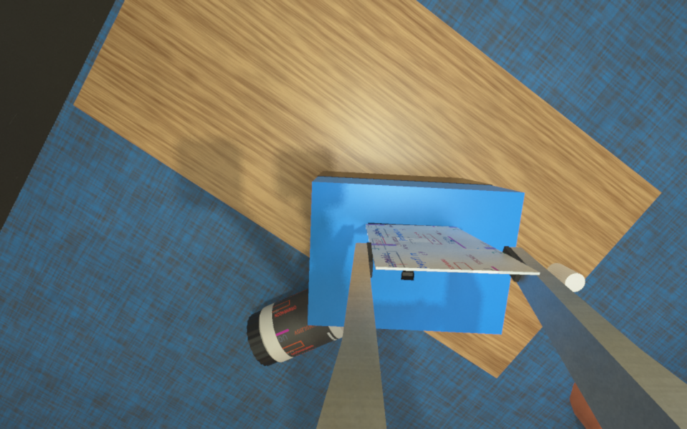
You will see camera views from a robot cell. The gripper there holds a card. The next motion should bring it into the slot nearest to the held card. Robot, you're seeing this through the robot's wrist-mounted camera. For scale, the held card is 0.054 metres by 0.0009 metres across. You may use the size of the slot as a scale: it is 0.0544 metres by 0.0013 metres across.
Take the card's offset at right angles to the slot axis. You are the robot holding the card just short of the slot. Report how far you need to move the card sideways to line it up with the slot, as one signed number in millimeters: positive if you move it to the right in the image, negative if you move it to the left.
+1.8 mm
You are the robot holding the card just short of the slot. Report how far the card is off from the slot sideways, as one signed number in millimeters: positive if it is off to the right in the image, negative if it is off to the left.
-1.8 mm
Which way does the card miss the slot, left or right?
left
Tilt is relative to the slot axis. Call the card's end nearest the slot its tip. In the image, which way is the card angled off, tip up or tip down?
Tip down
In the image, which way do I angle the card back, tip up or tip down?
Tip up
